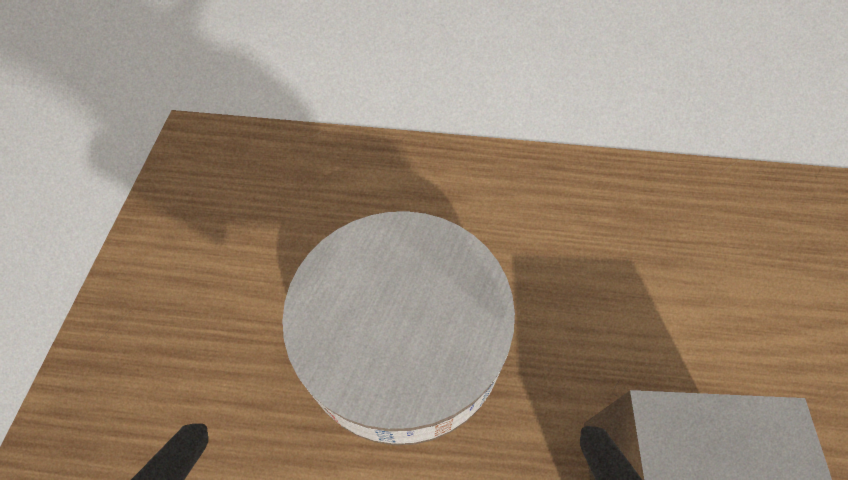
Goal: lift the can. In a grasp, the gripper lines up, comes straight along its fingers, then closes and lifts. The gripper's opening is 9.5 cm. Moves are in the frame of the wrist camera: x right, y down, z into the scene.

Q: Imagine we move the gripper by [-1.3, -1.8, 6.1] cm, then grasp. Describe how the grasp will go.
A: A finger hits the can on the way in.
